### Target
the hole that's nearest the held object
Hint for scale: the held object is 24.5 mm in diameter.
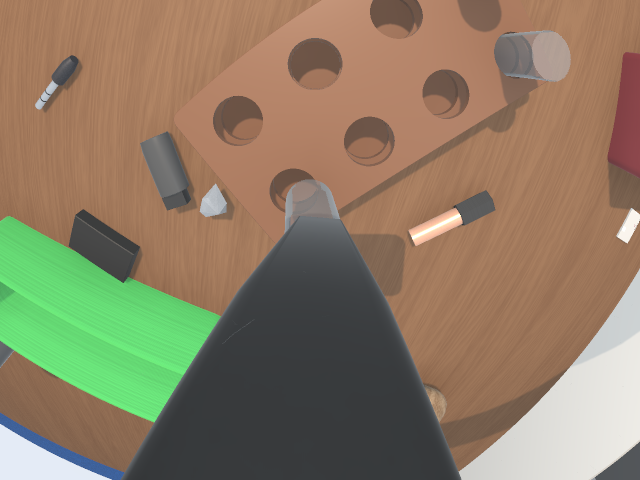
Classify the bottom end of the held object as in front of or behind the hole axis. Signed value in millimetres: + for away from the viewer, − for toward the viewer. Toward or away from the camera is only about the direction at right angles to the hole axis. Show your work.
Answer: Tip at (309, 201), hole at (293, 192)
Gap along the axis ≈ 8.8 mm
Pushed straight in, it lands at (309, 195)
Its miss has a component of 1.0 px away from the viewer
Scale that way ≈ 1.72 px/mm
Offset = 1.0 / 1.72 = 0.6 mm
Final answer: 0.6
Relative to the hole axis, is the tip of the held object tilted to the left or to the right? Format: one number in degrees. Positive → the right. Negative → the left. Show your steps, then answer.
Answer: Tip at (309, 201)
10 mm back along its center line: (310, 208)
If it were straight, that would be at (309, 208)
The difference has a component of 1.5 px to the right
At about 2.04 px/mm, that's 1.5 / 2.04 = 0.7 mm
Its rear end leans asin(0.7 / 10) = 4° that way, so its tip points to the left
Final answer: -4
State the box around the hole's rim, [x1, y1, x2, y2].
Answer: [269, 168, 318, 214]
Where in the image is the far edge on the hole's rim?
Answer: (291, 214)
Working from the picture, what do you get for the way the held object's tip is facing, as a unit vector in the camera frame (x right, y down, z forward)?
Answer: [-0.08, -0.47, 0.88]
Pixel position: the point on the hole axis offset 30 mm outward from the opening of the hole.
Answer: (289, 214)
